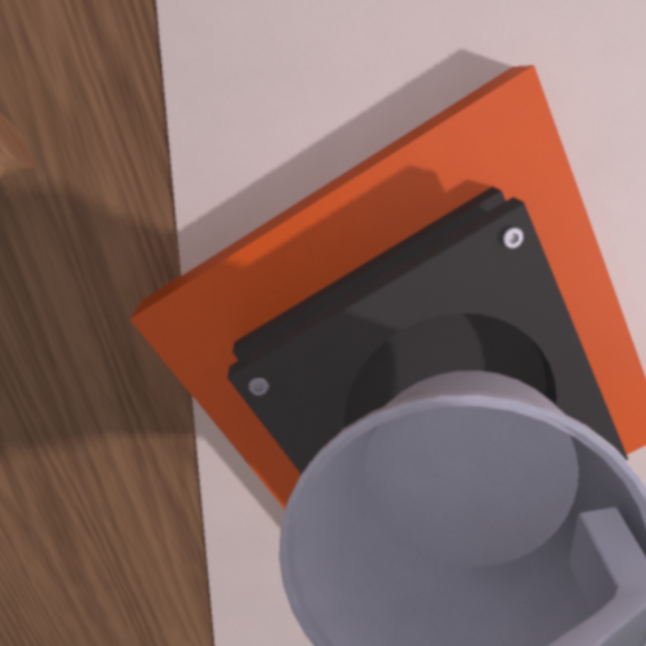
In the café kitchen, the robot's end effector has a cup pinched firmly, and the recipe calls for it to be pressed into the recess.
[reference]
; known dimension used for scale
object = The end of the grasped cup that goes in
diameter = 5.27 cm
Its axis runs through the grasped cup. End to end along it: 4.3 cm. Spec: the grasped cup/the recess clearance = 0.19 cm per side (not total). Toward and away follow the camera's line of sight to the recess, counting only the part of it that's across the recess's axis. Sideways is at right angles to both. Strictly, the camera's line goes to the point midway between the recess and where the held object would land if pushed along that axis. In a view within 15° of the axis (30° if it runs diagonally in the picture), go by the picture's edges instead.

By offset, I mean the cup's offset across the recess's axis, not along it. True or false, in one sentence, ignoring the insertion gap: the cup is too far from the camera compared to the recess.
True, it is too far from the camera.
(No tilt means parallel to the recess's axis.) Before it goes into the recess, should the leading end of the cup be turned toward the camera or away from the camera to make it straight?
toward
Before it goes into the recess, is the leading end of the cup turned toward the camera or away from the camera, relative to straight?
away
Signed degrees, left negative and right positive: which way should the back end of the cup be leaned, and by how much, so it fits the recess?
+11°
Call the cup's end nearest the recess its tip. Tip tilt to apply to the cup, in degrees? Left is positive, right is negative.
+11°
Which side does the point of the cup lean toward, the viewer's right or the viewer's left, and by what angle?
The viewer's right, 11°
